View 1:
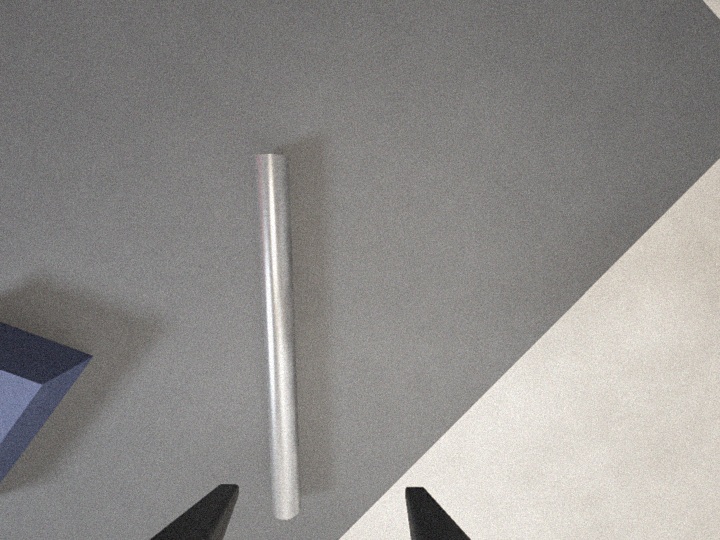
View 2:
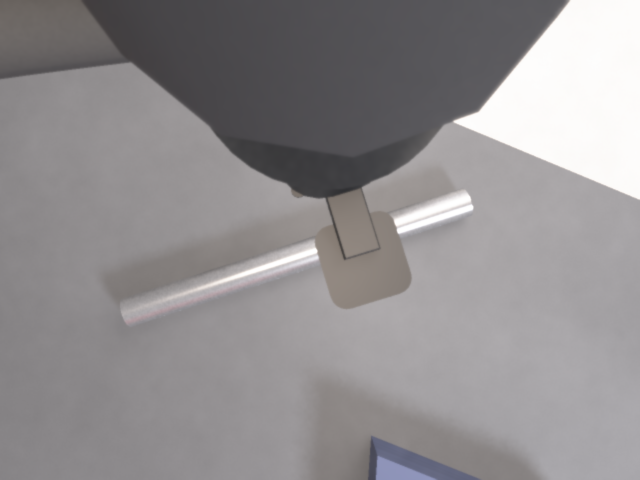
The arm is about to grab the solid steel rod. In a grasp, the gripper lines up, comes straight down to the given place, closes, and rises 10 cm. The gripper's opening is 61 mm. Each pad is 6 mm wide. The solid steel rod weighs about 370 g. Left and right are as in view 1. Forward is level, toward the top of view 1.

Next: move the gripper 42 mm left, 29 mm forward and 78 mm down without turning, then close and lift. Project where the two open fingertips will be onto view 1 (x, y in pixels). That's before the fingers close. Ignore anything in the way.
(206, 337) and (313, 339)

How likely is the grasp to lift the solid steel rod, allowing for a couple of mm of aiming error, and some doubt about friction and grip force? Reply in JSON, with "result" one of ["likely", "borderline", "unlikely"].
{"result": "likely"}

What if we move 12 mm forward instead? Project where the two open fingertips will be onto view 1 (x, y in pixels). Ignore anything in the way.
(237, 461) and (405, 463)
